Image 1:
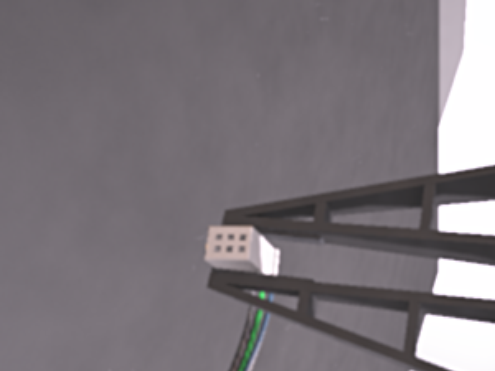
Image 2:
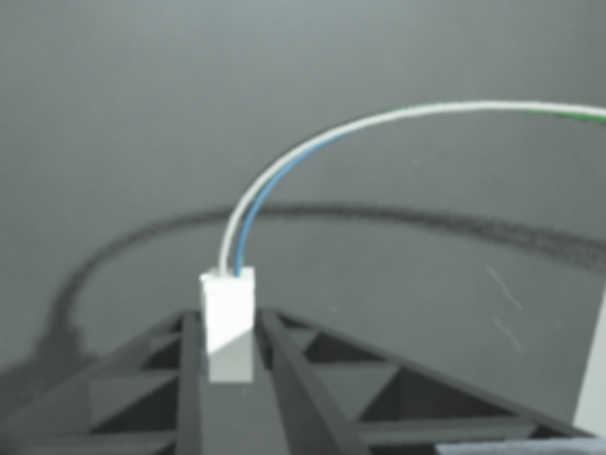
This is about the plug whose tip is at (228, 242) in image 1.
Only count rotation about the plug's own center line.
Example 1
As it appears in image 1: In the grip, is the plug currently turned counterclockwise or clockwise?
counterclockwise
